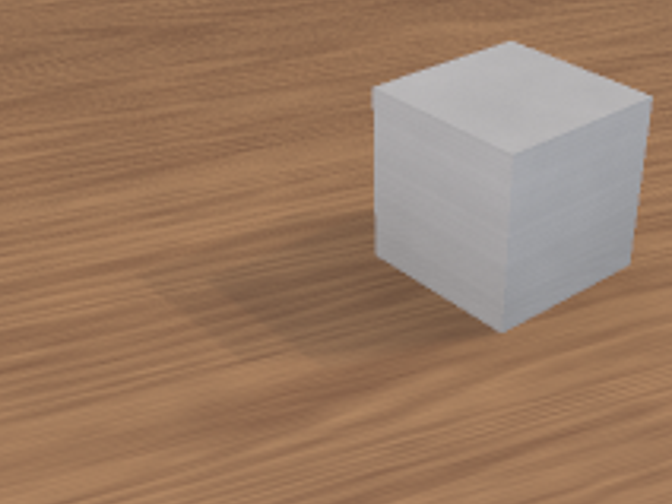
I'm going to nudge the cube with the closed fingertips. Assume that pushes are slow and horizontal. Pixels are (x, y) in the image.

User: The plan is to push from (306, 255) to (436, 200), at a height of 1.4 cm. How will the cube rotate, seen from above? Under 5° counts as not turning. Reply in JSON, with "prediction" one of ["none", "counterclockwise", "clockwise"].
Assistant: {"prediction": "clockwise"}
